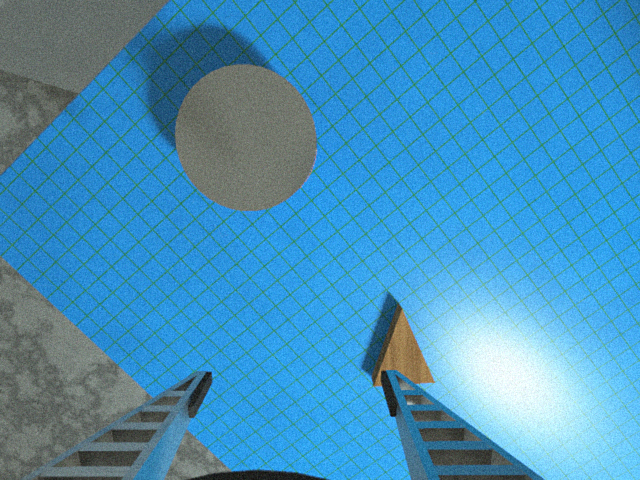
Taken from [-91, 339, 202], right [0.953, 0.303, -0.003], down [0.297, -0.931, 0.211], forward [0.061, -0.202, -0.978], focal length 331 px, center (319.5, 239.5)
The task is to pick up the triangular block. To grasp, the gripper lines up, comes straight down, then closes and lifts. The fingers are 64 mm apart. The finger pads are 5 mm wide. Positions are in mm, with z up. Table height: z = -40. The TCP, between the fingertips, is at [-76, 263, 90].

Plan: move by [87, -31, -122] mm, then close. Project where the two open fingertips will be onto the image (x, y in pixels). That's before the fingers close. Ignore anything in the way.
[362, 344] and [444, 343]

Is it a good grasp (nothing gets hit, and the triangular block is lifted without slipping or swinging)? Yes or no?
Yes
